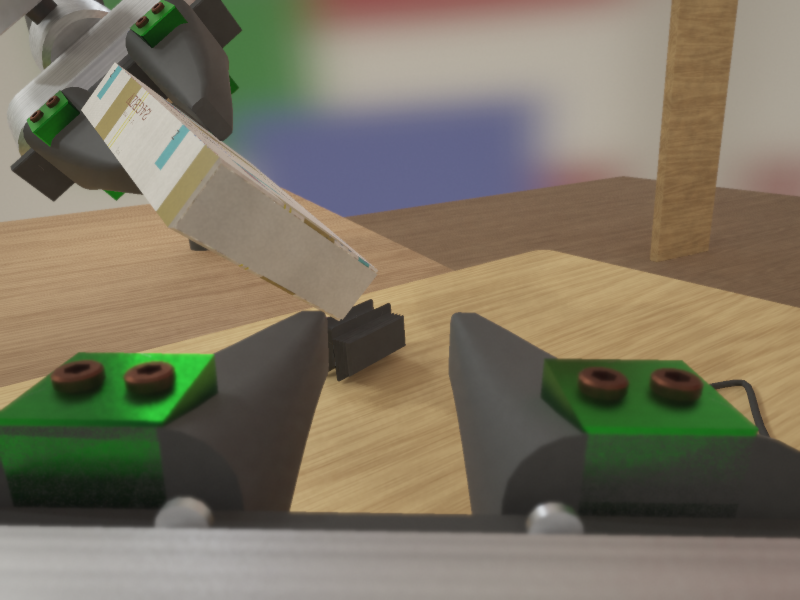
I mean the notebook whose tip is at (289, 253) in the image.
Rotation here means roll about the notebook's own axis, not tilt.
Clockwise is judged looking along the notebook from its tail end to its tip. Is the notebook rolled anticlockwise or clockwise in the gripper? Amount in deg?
Clockwise, 11.2 degrees
